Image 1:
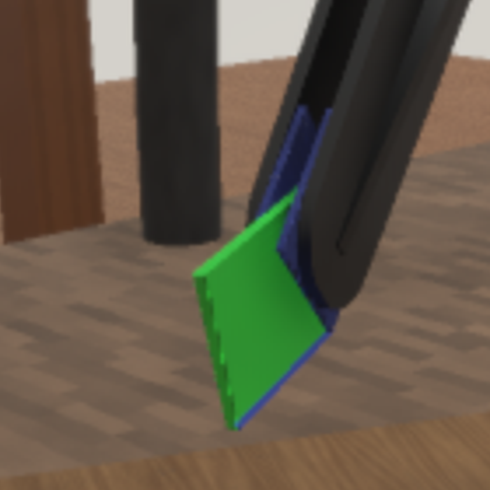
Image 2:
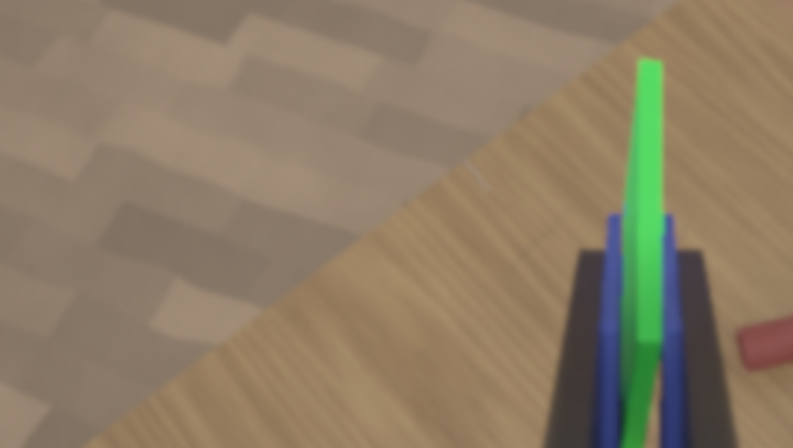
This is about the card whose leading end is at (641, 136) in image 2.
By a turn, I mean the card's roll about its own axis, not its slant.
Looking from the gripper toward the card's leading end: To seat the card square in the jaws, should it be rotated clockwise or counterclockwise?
Counterclockwise
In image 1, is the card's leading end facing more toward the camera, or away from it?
Toward
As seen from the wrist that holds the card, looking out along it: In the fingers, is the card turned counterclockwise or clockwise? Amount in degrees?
Clockwise, 4 degrees
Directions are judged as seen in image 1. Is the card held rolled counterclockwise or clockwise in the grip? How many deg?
Counterclockwise, 4 degrees
